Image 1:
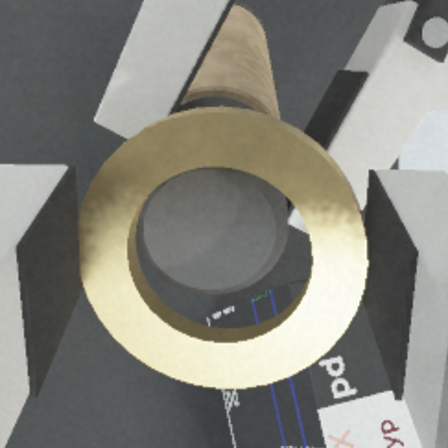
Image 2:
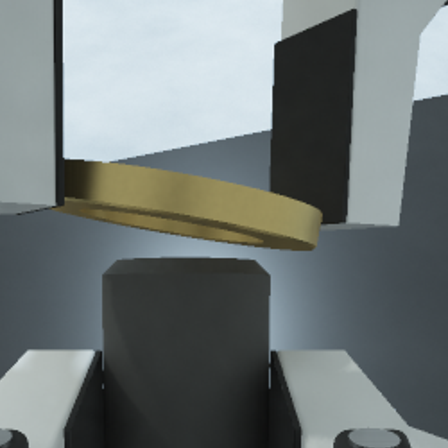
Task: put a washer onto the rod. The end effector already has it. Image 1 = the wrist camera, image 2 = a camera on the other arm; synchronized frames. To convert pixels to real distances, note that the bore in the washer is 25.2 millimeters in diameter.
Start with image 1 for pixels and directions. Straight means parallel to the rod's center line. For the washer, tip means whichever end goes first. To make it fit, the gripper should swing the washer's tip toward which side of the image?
Left

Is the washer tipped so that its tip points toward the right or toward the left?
Its tip points toward the right.

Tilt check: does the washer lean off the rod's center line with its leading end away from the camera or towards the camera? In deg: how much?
5 degrees away

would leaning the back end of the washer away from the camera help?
yes
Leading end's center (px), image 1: (223, 246)
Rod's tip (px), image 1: (209, 231)
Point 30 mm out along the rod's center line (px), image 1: (200, 346)
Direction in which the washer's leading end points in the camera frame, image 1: [0.12, -0.30, 0.94]
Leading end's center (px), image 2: (171, 226)
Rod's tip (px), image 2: (186, 260)
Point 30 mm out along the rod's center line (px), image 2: (185, 31)
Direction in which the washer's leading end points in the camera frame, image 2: [-0.16, 0.98, 0.15]
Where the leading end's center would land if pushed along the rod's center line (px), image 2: (172, 260)
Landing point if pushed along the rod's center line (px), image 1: (224, 232)
